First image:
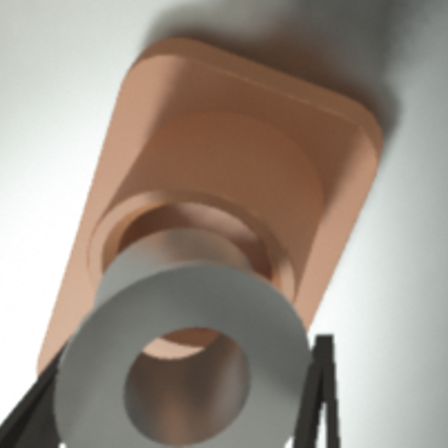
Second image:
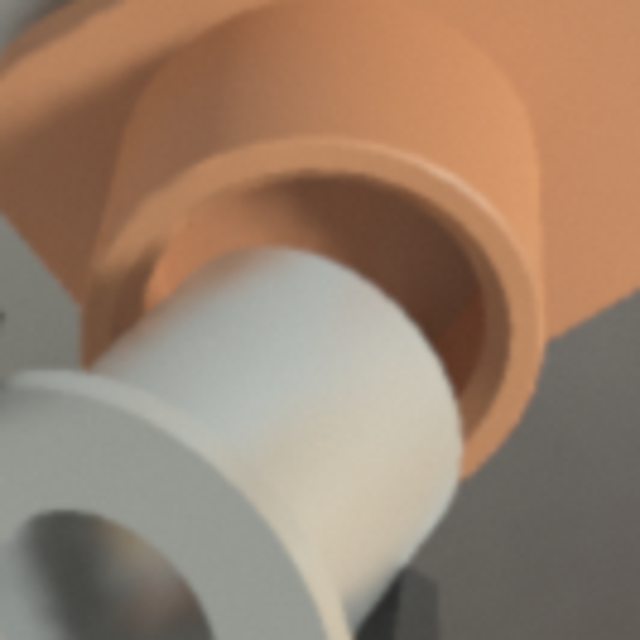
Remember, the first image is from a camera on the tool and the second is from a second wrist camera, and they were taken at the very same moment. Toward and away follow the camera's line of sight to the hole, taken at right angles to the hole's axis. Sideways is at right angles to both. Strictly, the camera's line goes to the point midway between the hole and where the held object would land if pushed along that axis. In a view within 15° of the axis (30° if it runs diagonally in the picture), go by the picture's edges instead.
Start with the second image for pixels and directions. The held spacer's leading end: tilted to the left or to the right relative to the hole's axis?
right
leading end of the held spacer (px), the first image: [177, 306]
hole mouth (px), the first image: [191, 276]
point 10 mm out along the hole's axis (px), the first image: [171, 318]
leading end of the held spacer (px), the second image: [305, 403]
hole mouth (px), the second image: [313, 341]
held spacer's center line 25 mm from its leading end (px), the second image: [108, 623]
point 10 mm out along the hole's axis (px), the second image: [304, 425]
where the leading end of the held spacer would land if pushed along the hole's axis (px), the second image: [312, 342]
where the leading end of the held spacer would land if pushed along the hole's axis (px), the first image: [191, 275]
